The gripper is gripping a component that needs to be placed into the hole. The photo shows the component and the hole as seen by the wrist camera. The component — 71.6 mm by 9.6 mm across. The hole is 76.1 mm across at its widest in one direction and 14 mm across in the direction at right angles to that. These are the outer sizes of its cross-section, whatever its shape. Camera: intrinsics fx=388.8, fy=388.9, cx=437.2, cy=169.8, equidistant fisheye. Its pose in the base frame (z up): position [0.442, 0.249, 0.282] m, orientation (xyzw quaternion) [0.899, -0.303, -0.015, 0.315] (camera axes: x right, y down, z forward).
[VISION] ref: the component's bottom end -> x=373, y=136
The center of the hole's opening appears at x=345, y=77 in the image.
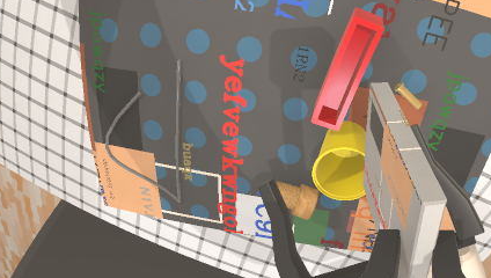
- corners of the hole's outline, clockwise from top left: x=357, y=23, x=376, y=31, x=335, y=125, x=317, y=119
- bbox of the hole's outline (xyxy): [317, 23, 376, 125]
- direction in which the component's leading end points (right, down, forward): [-0.33, -0.63, 0.70]
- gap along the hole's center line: 53.5 mm
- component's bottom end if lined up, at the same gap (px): x=340, y=111
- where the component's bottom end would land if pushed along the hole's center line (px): x=371, y=98
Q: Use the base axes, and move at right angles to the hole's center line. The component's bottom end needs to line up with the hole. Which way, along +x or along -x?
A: -x
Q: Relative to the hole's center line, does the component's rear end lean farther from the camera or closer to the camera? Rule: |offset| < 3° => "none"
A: farther
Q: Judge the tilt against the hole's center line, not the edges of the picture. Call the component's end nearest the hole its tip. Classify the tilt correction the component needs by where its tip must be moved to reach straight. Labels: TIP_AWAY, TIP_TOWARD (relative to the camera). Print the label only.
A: TIP_AWAY
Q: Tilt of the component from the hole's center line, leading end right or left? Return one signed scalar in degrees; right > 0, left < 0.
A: -11
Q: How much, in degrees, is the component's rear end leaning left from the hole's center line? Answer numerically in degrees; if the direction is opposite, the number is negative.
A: -11
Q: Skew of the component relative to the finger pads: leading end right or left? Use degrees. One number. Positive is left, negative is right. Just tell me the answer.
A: 19
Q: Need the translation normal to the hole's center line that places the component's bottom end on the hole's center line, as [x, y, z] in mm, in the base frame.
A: [-3.9, 24.7, 0.0]
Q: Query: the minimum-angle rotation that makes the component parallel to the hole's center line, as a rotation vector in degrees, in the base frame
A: [-10, -5, 0]
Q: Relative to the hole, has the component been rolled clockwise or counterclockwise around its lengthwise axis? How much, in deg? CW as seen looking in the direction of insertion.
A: counterclockwise, 19°
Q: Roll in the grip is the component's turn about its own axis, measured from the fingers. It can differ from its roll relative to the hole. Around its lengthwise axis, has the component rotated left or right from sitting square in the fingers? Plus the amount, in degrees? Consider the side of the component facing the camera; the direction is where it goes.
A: right, 10°
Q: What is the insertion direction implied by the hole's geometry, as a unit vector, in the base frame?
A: [0.00, 0.00, -1.00]
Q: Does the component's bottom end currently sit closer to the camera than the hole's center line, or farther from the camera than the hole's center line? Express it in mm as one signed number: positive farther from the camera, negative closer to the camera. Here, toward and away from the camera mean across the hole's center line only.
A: 15.8
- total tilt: 12°
